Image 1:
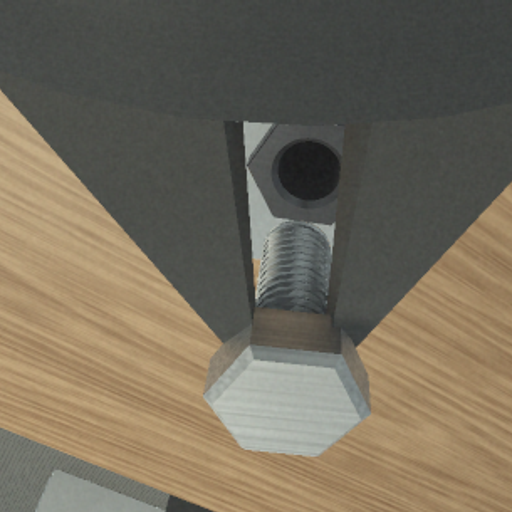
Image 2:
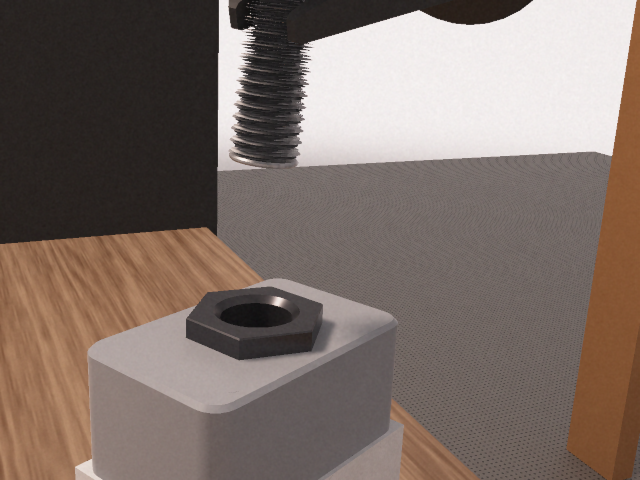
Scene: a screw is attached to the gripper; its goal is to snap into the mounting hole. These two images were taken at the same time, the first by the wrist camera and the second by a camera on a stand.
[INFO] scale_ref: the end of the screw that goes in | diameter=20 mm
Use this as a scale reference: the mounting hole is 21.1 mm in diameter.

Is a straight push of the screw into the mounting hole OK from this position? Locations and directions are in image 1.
No. Tilt the screw's back end 2.8 deg left and 4.6 deg away from the camera, pivoting on its tip. Move the screw 0.001 m away from the camera. Then guide it straight in.
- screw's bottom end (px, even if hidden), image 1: (296, 250)
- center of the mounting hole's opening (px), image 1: (308, 175)
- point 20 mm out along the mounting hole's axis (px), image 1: (303, 208)
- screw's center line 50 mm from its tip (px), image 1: (289, 369)
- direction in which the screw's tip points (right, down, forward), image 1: [0.05, -0.71, 0.70]
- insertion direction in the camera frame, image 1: [0.10, -0.76, 0.64]
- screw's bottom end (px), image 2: (263, 161)
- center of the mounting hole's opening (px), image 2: (256, 310)
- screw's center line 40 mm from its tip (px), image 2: (281, 12)
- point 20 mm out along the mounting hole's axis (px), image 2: (258, 244)
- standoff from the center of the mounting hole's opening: 0.044 m
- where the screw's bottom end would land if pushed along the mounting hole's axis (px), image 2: (259, 308)
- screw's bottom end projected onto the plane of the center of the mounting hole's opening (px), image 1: (308, 171)
